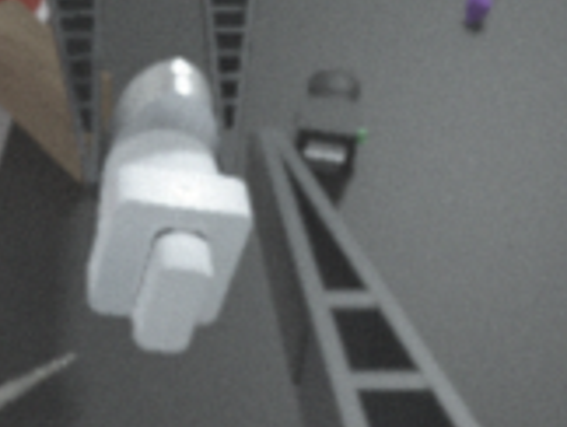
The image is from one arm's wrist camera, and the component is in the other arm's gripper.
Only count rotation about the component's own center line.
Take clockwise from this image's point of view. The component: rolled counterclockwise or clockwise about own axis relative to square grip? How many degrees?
Clockwise, 14°
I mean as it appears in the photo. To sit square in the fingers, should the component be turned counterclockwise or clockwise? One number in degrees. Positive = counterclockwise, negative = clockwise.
14
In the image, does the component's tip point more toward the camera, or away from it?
Toward
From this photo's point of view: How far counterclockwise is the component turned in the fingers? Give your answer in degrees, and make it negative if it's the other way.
-14
